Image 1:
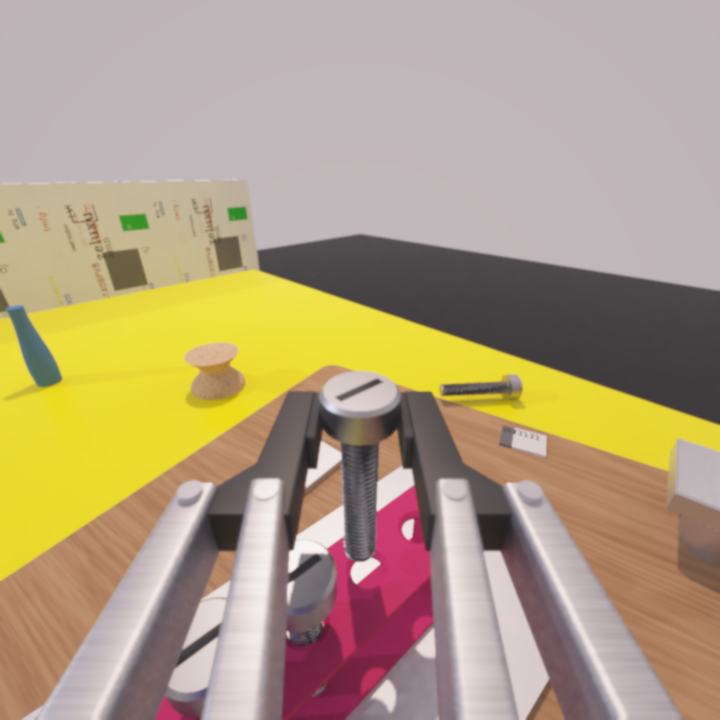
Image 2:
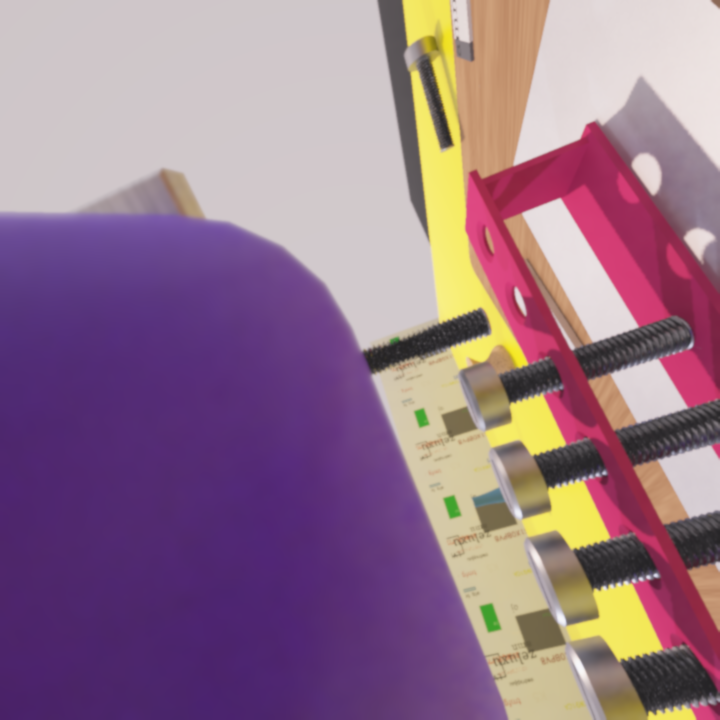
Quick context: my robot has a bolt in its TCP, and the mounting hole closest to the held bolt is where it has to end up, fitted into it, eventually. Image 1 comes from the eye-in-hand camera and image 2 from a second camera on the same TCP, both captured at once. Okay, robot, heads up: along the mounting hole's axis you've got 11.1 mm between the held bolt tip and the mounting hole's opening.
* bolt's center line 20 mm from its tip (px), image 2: (434, 339)
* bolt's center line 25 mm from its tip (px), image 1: (359, 501)
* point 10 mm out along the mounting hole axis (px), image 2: (488, 313)
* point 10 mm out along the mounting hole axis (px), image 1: (368, 552)
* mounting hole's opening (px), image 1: (367, 569)
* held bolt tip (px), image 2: (486, 321)
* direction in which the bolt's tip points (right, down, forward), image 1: [0.00, 0.88, 0.47]
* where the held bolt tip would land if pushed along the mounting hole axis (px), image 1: (359, 566)
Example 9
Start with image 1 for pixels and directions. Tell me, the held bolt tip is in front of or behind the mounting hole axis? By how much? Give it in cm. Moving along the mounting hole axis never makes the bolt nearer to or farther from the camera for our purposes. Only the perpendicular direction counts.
behind, 0.10 cm
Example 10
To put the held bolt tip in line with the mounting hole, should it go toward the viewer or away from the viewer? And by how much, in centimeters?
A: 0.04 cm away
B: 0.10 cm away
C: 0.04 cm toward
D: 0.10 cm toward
D
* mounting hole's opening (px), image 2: (515, 303)
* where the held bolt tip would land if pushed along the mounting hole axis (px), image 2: (515, 310)
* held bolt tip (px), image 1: (359, 548)
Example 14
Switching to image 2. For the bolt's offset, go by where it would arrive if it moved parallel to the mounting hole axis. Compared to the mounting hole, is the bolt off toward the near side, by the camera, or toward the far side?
Toward the far side, 2.1 mm.
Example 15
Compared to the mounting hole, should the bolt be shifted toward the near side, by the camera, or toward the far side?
Toward the near side, 2.1 mm.
